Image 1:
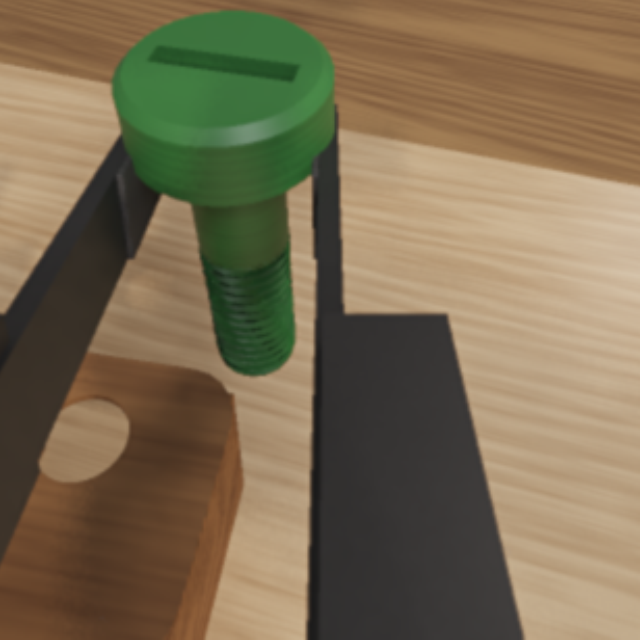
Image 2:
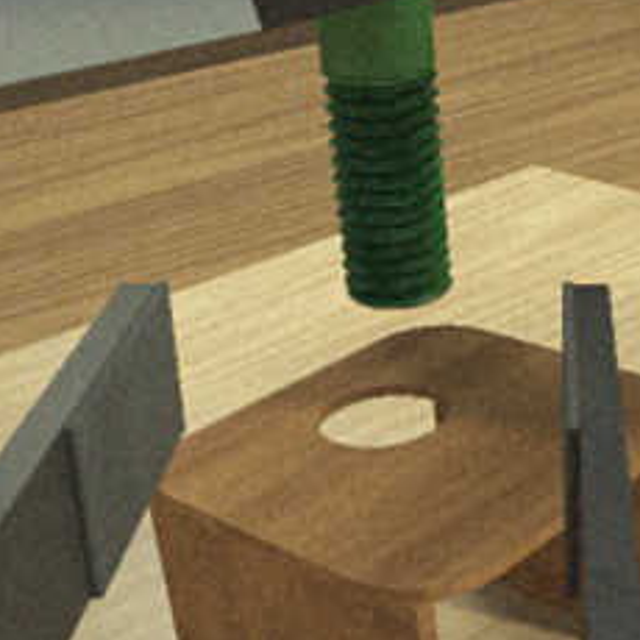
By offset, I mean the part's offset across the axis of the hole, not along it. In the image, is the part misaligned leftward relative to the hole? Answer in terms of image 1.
No
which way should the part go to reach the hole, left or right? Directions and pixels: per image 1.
left
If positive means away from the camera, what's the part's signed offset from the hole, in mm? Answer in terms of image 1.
+9 mm
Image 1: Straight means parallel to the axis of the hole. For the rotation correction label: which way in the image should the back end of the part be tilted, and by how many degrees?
Right, 2°
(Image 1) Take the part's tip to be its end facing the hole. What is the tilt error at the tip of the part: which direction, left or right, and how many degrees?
Right, 2°
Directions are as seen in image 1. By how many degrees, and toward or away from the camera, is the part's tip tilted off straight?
2 degrees, away from the camera.
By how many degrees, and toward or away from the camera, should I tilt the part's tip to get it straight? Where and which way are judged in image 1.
2 degrees, toward the camera.
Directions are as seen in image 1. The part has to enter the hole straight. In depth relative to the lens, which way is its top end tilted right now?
Toward the lens
